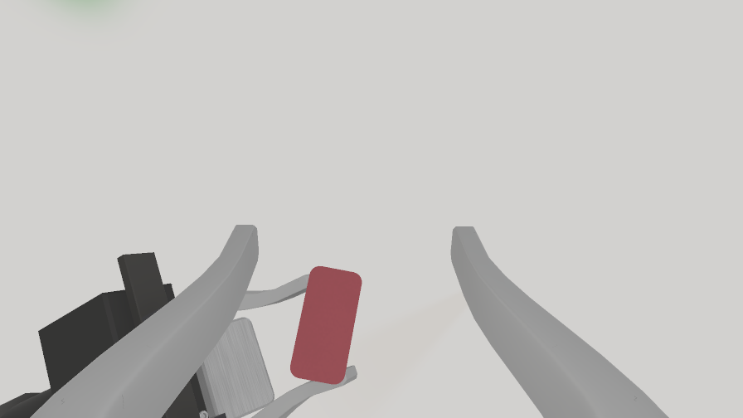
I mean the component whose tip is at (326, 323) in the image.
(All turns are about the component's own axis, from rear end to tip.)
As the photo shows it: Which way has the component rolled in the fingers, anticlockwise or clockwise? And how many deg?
Clockwise, 31°
